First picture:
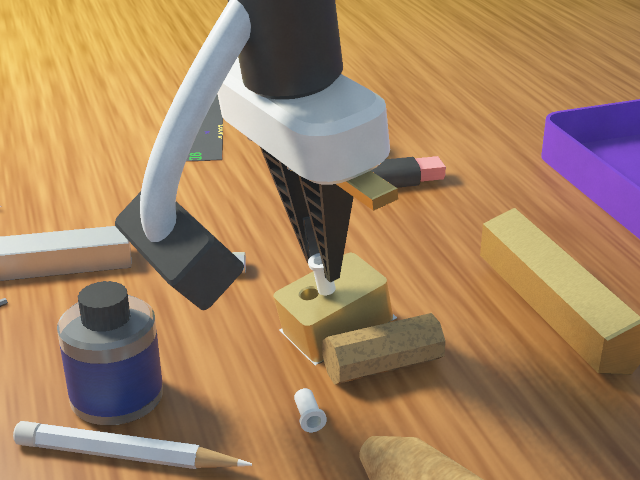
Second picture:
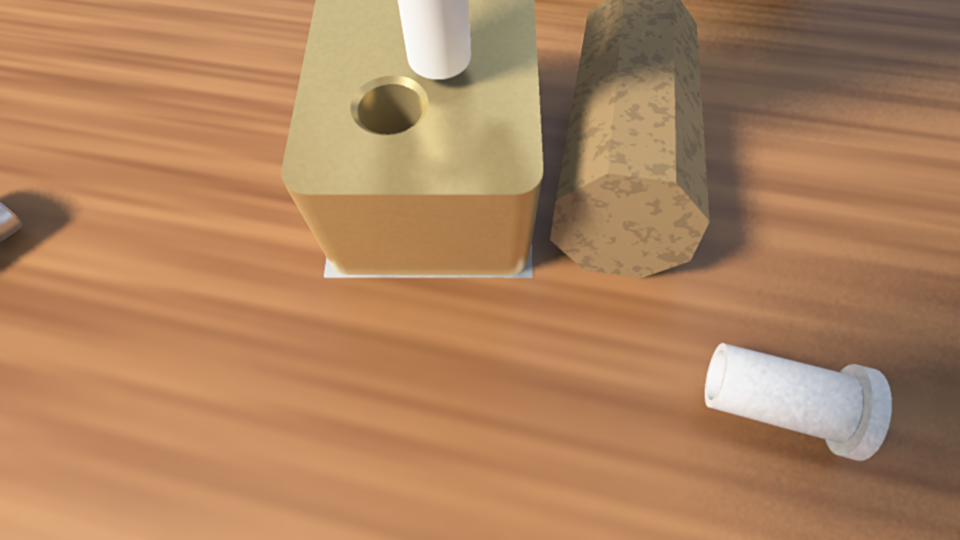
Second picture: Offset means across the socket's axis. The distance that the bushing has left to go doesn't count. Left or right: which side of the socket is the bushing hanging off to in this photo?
right
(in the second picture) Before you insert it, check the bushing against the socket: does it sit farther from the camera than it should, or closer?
Farther
